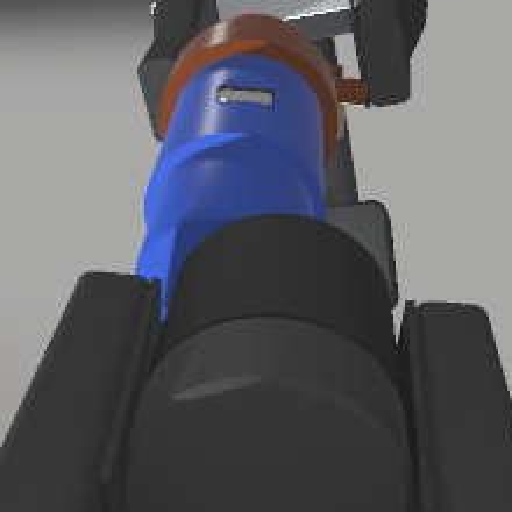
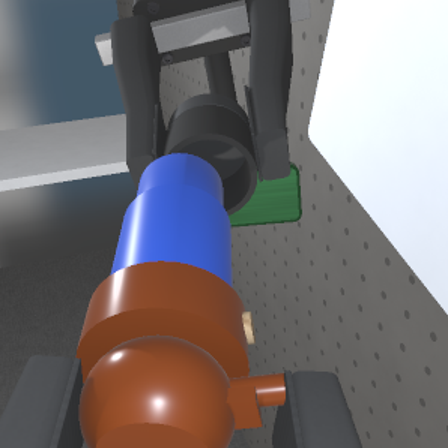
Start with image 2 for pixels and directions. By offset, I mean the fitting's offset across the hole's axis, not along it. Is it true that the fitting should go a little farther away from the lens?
No

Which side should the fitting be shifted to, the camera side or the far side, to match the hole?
The camera side, 1.6 mm.

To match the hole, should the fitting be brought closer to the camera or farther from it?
Closer

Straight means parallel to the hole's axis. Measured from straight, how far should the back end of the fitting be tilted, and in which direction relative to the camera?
3°, toward the camera

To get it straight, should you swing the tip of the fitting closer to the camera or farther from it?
farther

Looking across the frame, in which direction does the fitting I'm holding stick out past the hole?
To the left.

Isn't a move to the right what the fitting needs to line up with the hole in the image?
Yes
